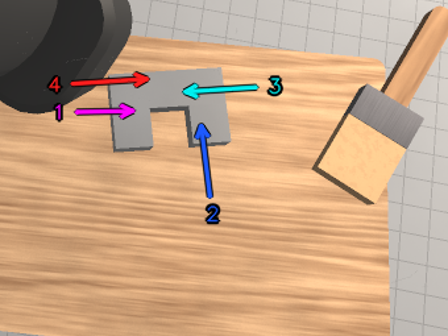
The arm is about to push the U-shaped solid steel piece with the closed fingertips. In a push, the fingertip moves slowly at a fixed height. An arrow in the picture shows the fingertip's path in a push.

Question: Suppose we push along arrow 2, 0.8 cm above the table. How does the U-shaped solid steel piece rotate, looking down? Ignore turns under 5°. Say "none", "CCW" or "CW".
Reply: CCW

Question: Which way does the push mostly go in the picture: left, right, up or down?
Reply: up
